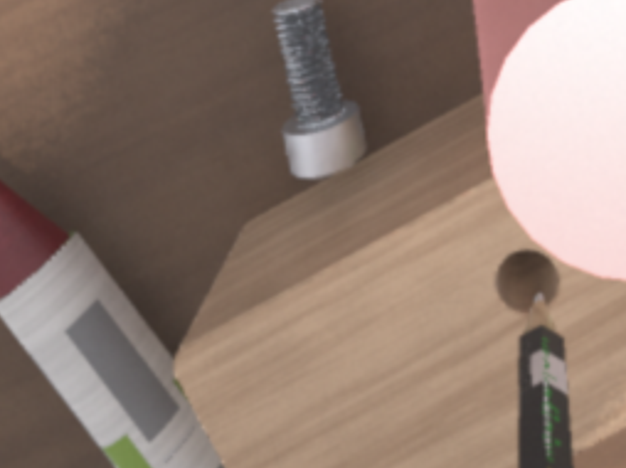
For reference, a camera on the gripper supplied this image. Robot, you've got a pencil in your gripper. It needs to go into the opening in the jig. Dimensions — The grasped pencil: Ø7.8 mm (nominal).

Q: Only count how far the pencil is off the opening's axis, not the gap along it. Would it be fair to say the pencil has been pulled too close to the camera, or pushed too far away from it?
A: pulled
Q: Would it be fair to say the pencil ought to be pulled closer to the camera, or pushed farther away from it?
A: pushed
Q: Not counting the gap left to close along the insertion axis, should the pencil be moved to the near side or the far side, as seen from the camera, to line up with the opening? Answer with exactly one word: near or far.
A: far
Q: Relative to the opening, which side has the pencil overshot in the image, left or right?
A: Right
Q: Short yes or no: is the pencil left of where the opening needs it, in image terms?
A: No
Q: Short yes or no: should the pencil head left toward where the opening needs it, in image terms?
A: Yes
